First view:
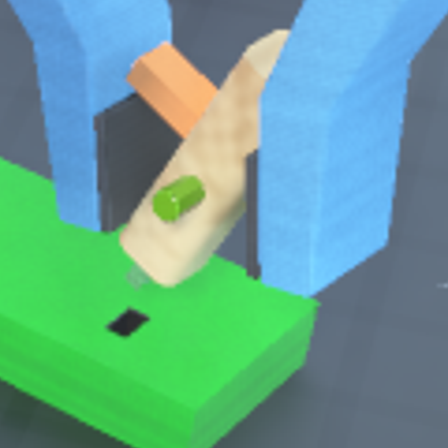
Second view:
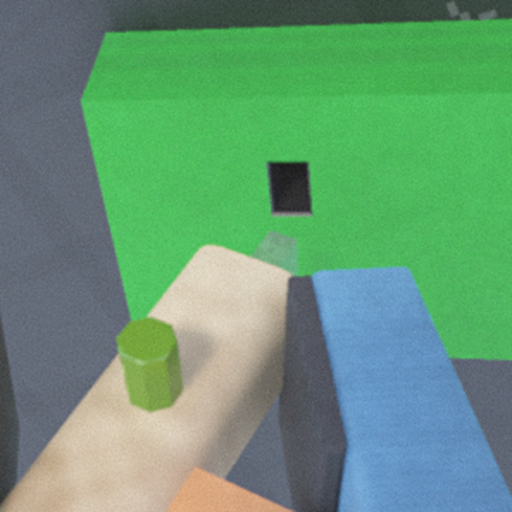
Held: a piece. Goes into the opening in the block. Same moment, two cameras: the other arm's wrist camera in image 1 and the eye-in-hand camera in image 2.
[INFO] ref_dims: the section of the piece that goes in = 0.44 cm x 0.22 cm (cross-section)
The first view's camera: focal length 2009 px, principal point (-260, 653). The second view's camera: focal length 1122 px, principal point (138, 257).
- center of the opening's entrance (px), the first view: (127, 322)
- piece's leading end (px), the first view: (142, 277)
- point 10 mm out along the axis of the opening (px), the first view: (140, 251)
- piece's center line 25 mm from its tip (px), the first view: (250, 127)
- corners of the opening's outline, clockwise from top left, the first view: (105, 327), (129, 308), (149, 317), (125, 337)
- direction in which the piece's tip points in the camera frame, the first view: [-0.29, 0.47, 0.83]
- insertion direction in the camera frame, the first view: [0.00, 0.69, 0.72]
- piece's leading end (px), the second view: (284, 255)
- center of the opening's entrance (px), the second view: (289, 189)
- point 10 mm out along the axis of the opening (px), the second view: (277, 283)
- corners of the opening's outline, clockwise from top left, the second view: (268, 163), (306, 163), (310, 214), (273, 214)
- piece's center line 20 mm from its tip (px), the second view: (139, 460)
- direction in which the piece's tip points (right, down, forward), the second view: [0.53, -0.64, 0.55]
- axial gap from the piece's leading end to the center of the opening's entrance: 5.6 mm
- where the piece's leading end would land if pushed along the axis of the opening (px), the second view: (291, 205)
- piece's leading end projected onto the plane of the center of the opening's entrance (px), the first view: (135, 316)
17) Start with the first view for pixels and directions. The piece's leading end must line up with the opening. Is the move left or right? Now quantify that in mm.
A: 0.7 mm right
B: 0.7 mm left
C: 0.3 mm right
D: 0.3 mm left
B
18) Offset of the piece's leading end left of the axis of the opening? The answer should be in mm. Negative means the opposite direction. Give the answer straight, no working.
-0.7
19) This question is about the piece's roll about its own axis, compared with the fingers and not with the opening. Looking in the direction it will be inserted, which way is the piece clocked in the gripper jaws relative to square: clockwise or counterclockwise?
Counterclockwise
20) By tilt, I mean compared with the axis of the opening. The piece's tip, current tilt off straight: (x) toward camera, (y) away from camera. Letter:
y
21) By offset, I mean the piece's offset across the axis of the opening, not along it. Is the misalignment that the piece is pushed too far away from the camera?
Yes
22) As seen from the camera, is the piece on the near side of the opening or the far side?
far
